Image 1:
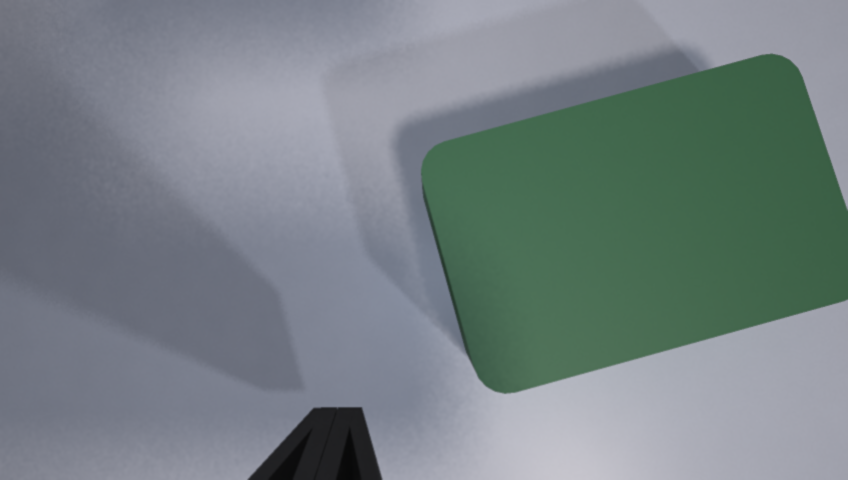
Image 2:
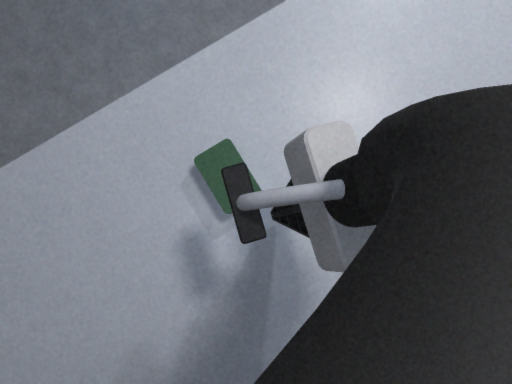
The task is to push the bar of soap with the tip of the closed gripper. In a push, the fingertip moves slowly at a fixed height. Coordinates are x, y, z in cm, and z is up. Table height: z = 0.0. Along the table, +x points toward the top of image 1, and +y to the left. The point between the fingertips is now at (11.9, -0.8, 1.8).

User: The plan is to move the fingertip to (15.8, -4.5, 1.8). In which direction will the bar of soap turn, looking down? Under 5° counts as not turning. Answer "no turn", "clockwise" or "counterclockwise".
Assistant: clockwise
